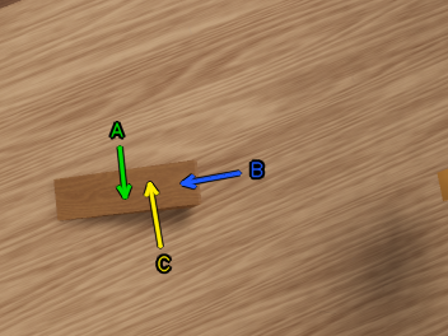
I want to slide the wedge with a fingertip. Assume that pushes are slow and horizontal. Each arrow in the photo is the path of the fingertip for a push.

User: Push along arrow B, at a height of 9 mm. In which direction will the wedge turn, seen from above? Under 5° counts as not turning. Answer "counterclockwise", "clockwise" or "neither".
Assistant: neither
